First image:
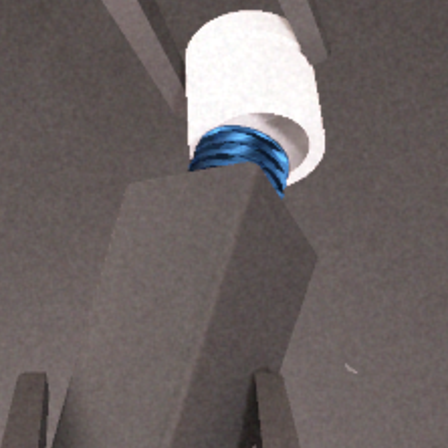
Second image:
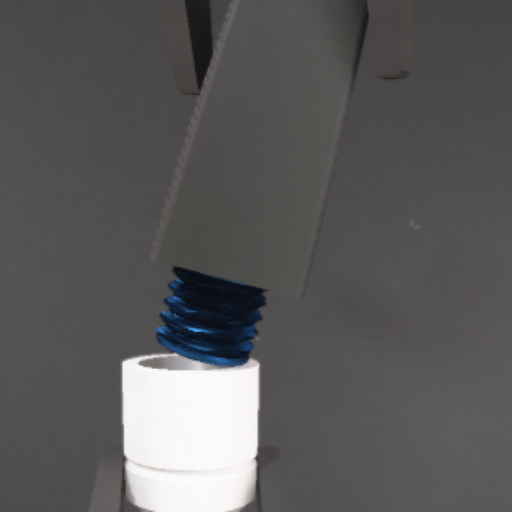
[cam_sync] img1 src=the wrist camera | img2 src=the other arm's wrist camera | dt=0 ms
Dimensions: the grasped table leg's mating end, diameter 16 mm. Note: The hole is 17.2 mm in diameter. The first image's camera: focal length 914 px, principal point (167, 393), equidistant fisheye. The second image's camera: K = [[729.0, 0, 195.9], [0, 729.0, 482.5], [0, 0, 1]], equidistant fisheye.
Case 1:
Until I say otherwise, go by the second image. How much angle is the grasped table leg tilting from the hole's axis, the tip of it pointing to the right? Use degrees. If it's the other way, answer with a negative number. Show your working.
Tip at (201, 349)
50 mm back along its center line: (287, 43)
If it were straight, that would be at (201, 41)
The difference has a component of 82.6 px to the right
At about 6.58 px/mm, that's 82.6 / 6.58 = 12.6 mm
Its rear end leans asin(12.6 / 50) = 15° that way, so its tip points to the left
Answer: -15
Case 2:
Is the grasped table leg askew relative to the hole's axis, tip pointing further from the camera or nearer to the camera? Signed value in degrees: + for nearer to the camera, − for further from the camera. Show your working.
If it were straight, the grasped table leg would be seen about 83° from end-on
It's seen about 75° from end-on
Its rear end leans 83 - 75 = 8° nearer to the camera, so its tip points further from the camera
Answer: -8
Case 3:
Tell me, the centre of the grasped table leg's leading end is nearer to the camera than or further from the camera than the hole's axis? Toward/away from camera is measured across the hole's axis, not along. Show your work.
The second image: tip at (201, 349), hole at (190, 362)
The first image: tip at (243, 156), hole at (257, 148)
Let g be the gap along the axis, d the offset away from the second image's camera, and s the offset to the right in the second image
s ≈ 1.8 mm
In the second image it looks 2.0 mm out along the axis: 0.99 g + 0.14 d = 2.0
In the first image it looks 1.1 mm out along the axis: 0.74 g + 0.62 d + 0.26 s = 1.1
Solving: g = 2.3 mm, d = -1.7 mm
Answer: Nearer
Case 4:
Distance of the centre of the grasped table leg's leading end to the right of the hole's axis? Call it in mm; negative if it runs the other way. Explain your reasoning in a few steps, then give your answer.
Tip at (201, 349), hole at (190, 362)
Gap along the axis ≈ 2.3 mm
Pushed straight in, it lands at (201, 363)
Its miss has a component of 11.5 px to the right
Scale that way ≈ 6.21 px/mm
Offset = 11.5 / 6.21 = 1.9 mm
Answer: 1.9
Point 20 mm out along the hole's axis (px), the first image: (267, 247)
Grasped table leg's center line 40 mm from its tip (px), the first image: (177, 368)
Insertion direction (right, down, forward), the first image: [-0.02, -0.89, 0.45]
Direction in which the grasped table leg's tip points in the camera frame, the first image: [0.27, -0.86, 0.43]
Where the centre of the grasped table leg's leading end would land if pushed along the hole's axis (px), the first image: (242, 146)
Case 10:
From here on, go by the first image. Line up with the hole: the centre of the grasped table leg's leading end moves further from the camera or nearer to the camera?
Further
